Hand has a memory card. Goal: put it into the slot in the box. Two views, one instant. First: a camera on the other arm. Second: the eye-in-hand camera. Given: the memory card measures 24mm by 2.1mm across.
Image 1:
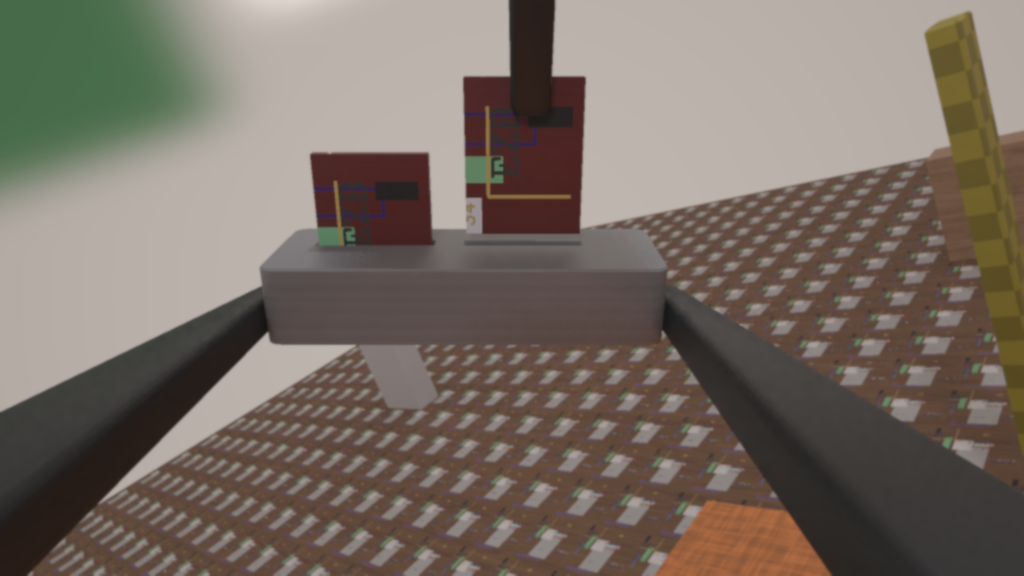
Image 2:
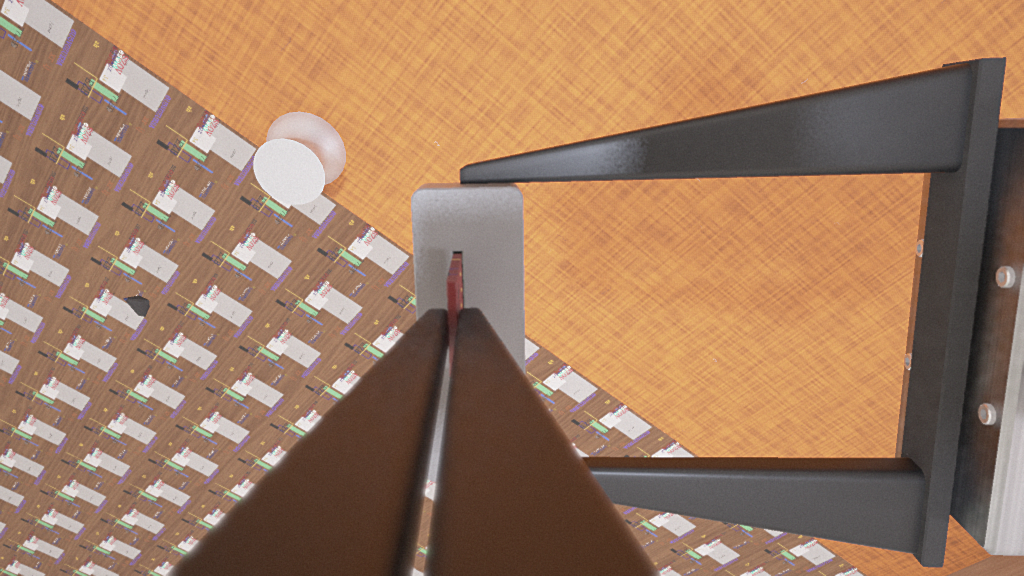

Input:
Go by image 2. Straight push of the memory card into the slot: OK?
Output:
Yes. It's lined up and straight, so guide it straight in.
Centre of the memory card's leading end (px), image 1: (523, 232)
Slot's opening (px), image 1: (523, 243)
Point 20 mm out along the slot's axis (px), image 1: (523, 149)
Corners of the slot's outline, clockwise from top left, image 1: (466, 241), (579, 241), (580, 244), (465, 244)
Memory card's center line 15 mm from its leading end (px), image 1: (523, 162)
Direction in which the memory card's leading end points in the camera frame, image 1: [0.00, 0.93, 0.36]
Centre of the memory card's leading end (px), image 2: (458, 300)
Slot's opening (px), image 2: (458, 298)
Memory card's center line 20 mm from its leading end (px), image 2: (455, 322)
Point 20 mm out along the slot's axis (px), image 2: (455, 319)
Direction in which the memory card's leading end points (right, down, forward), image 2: [-0.04, -0.23, 0.97]
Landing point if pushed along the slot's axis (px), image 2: (458, 298)
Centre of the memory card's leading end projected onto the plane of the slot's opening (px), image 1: (523, 243)
